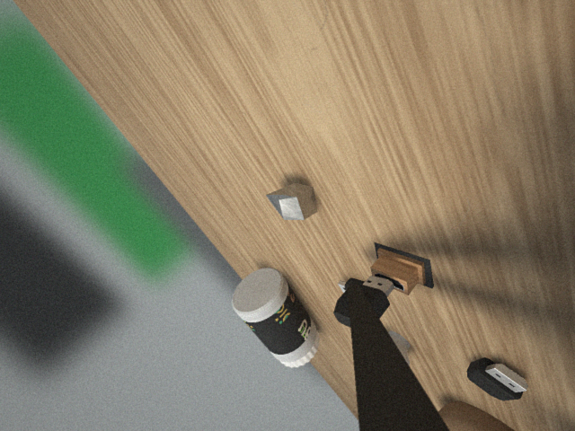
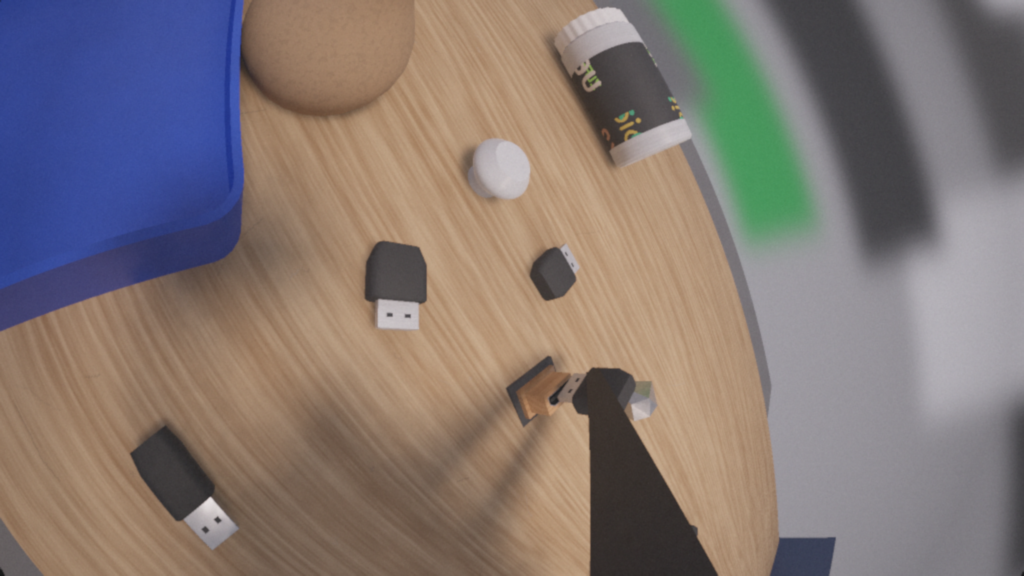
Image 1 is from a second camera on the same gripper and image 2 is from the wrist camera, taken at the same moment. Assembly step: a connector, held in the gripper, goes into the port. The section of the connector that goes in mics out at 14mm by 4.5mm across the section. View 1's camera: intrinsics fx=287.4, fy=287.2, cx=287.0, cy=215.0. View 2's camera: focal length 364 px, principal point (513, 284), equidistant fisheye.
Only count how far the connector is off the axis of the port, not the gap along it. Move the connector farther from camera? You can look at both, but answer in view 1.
No
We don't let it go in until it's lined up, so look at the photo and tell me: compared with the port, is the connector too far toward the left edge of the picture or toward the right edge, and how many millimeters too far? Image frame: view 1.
Toward the left edge, 2.8 mm
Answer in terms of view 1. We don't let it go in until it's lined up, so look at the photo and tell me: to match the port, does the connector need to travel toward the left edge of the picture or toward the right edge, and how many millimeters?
Toward the right edge, 2.8 mm
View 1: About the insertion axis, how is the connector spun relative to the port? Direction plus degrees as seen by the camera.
CCW 14°
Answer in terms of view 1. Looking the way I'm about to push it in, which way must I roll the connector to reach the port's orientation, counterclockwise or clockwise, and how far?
Clockwise, 14°.
